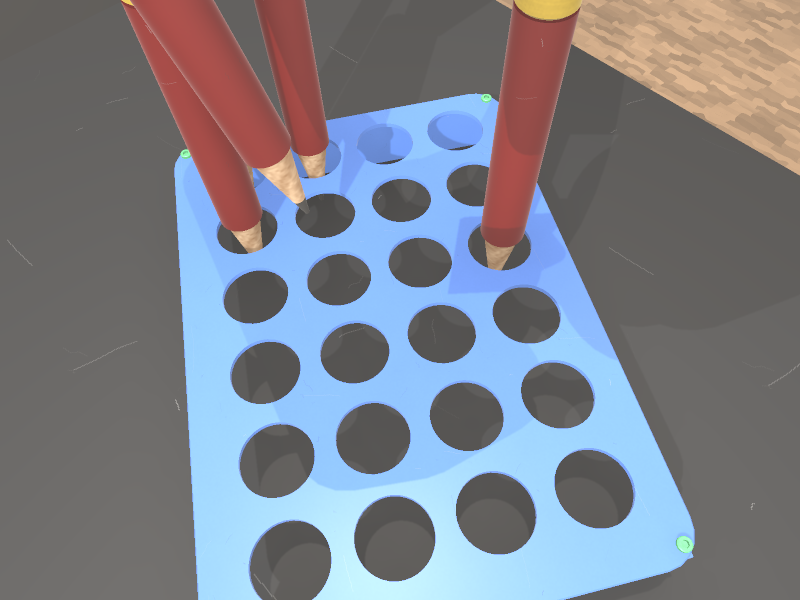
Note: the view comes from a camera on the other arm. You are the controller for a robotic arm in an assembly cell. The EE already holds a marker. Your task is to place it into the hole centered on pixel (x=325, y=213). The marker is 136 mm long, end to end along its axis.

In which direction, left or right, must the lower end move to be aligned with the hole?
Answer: Right

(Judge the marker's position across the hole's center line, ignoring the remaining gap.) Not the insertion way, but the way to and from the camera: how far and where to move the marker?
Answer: 14 mm farther from the camera

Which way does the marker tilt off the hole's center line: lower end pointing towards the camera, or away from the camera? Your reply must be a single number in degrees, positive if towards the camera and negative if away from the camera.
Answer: -3

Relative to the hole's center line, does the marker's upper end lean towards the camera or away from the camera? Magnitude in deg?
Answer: 3° towards
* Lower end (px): [307, 211]
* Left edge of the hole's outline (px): [295, 219]
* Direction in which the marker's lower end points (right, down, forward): [0.21, 0.41, 0.88]
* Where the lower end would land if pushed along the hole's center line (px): [315, 245]
